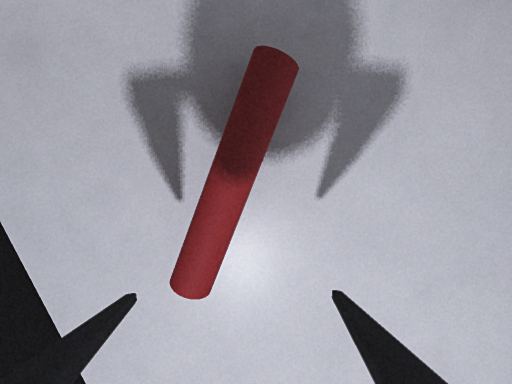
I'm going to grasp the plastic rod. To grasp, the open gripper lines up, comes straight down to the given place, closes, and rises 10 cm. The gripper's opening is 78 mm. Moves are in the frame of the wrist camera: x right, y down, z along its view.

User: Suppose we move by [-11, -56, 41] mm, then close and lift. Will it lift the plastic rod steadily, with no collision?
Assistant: Yes
